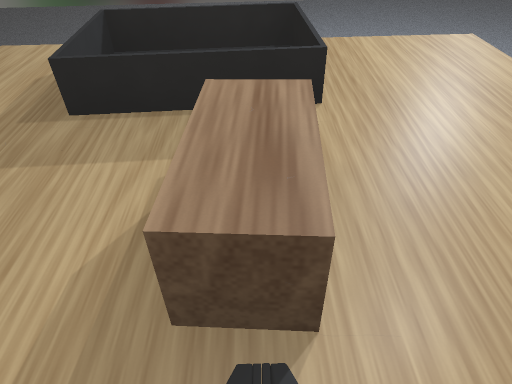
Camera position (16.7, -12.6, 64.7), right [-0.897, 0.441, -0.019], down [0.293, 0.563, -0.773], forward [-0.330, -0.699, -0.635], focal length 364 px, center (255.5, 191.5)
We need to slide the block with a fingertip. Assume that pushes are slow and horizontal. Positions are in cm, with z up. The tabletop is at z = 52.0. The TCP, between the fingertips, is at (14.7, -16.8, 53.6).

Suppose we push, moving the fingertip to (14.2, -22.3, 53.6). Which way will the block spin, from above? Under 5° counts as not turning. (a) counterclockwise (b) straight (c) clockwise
c

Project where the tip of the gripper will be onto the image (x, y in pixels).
(212, 252)
